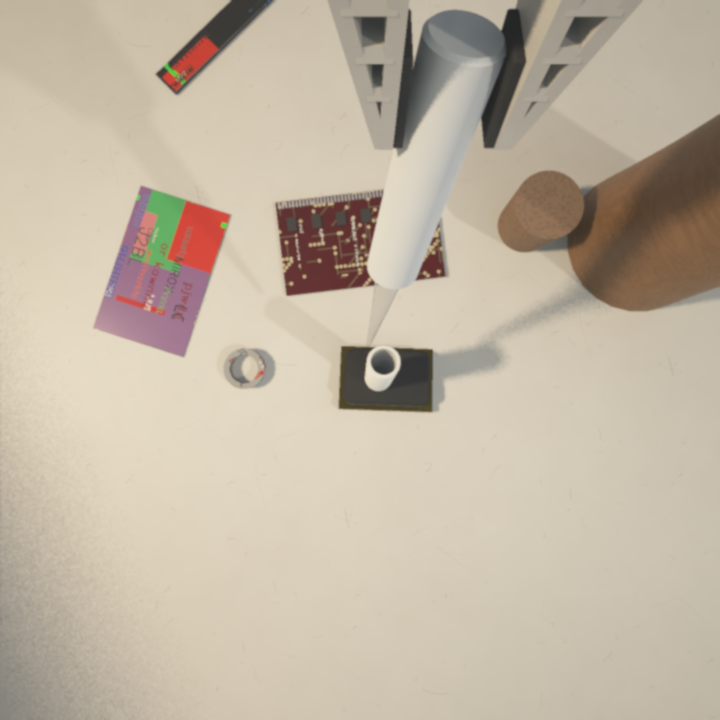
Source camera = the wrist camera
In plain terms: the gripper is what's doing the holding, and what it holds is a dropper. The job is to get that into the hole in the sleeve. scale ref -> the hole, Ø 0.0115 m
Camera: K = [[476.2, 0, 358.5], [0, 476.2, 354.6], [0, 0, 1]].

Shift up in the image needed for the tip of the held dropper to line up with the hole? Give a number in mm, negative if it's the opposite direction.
-7

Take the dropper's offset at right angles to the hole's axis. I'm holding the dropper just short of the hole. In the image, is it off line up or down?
up

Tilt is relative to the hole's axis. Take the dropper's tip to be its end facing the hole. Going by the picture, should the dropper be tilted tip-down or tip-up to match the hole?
tip-up

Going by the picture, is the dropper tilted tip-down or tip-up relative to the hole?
tip-down

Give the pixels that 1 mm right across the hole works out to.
2.3

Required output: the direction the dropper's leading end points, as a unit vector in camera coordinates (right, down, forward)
[-0.13, 0.44, 0.89]

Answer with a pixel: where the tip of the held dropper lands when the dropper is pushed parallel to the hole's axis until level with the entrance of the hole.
(368, 345)

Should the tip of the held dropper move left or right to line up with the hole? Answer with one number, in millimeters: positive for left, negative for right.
-7

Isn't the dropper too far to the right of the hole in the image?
No

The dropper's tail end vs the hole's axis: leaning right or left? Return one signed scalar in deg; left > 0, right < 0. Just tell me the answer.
-7.1

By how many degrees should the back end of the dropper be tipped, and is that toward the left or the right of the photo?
7.1°, toward the left.

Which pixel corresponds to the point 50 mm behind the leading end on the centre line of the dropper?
(390, 275)

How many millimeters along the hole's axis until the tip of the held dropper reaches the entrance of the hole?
Unclear from nearly end-on: about 0 to 8 mm. A side view would settle it.

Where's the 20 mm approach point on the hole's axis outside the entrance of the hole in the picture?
(386, 353)

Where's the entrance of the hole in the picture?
(383, 361)

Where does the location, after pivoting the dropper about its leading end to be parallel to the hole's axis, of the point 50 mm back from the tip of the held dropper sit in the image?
(372, 314)

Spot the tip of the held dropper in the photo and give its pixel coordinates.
(368, 343)
